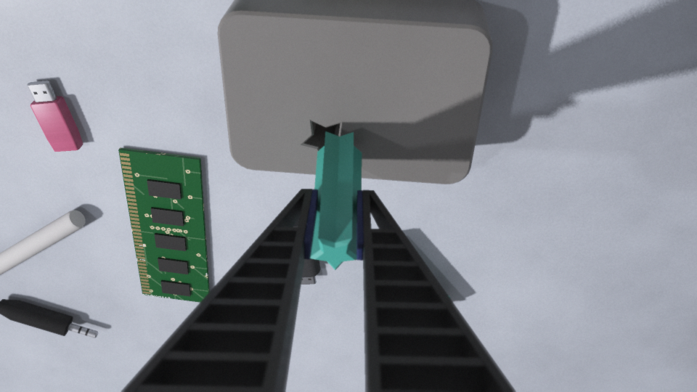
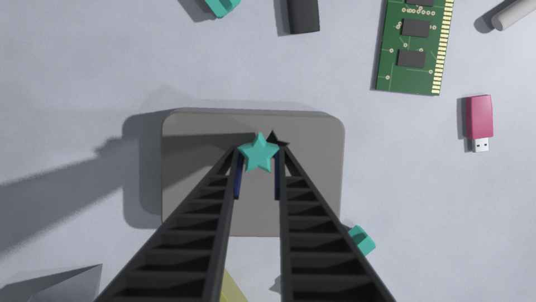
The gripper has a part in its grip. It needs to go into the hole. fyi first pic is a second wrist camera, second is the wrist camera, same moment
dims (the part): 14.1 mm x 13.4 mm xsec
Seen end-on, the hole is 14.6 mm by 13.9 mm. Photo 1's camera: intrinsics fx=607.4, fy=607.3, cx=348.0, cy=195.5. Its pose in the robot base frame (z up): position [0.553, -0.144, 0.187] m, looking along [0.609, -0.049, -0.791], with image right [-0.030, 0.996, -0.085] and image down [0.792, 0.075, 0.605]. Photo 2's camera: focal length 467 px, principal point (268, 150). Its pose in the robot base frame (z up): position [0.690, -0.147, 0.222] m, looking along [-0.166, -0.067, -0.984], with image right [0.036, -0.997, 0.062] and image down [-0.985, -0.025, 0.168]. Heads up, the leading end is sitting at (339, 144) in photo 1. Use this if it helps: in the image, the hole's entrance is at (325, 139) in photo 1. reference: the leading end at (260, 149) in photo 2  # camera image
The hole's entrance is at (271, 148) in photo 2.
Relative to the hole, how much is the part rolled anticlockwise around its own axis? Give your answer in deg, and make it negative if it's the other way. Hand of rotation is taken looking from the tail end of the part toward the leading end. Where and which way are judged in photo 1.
0.7

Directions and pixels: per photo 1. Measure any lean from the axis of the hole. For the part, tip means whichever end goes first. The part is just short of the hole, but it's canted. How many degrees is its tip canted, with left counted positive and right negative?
+5.1°

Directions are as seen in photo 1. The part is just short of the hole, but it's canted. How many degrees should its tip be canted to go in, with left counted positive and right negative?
-5.1°

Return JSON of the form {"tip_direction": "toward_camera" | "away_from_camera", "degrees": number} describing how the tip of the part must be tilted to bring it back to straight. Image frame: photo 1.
{"tip_direction": "away_from_camera", "degrees": 6.4}

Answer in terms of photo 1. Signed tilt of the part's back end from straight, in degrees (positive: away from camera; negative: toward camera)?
+6.4°

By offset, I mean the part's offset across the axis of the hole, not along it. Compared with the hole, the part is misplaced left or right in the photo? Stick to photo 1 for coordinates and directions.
Right
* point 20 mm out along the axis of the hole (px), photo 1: (318, 175)
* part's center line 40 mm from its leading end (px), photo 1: (335, 240)
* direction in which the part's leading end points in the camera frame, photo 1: [0.02, -0.70, 0.71]
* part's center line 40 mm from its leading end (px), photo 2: (258, 154)
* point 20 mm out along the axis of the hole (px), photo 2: (274, 156)
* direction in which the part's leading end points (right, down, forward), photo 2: [0.00, -0.04, 1.00]
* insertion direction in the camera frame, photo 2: [-0.06, -0.17, 0.98]
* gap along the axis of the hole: 2.7 mm
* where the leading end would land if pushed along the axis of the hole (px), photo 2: (260, 148)
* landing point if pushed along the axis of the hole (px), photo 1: (340, 140)

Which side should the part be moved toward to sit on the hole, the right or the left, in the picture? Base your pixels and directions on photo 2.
right

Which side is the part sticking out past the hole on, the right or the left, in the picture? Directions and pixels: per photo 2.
left
